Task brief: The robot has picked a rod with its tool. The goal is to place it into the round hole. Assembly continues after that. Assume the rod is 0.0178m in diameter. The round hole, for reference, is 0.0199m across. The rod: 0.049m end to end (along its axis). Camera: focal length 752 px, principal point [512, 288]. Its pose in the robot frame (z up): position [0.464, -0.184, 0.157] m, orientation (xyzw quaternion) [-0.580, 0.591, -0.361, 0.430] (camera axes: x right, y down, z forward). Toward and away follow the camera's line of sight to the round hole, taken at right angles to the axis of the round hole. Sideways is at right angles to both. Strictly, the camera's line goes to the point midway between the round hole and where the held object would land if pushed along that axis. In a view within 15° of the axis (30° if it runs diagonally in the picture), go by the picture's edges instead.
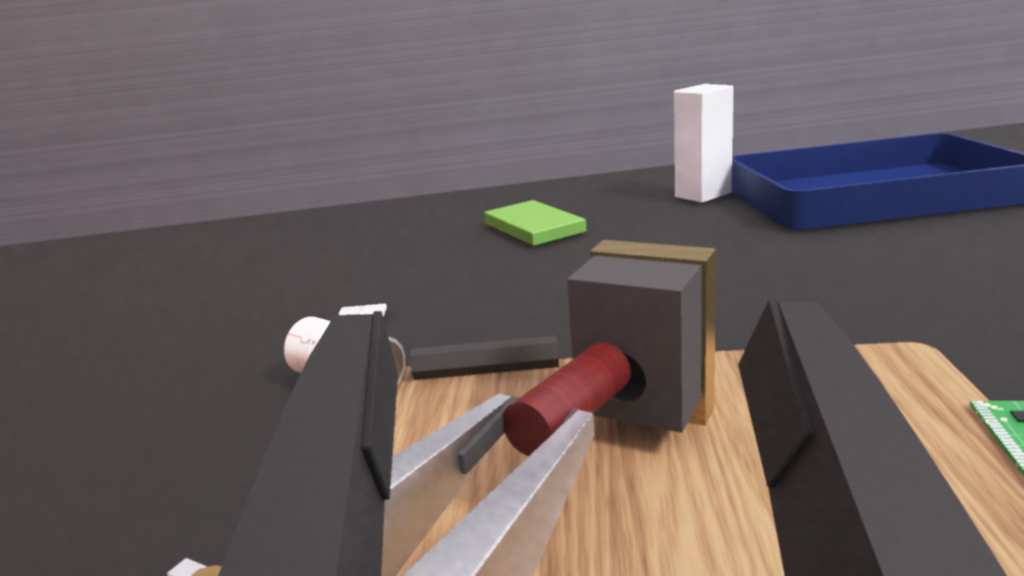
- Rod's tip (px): [607, 366]
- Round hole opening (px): [618, 377]
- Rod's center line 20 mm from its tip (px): [577, 390]
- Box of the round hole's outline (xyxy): [591, 351, 645, 402]
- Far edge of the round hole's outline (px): [603, 394]
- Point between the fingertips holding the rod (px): [546, 411]
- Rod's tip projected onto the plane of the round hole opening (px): [608, 364]
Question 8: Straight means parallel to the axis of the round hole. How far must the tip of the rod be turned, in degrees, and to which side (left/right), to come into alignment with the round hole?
8 degrees, left
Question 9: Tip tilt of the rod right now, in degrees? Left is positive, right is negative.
-8°
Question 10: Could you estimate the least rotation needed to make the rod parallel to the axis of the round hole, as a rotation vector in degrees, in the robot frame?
[-1, -3, 7]
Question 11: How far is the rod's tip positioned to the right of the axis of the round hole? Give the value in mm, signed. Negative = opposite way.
-5.2
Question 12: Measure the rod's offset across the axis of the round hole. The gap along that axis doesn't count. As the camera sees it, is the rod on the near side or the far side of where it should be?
the near side
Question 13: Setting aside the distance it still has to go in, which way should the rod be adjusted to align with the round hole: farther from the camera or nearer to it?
Farther
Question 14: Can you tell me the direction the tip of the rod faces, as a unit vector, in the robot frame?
[0.84, -0.54, -0.05]
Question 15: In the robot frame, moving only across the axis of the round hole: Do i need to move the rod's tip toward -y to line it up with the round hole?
Yes
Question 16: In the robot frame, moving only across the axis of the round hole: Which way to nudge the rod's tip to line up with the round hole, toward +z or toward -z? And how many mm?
4.2 mm -z
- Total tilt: 8°
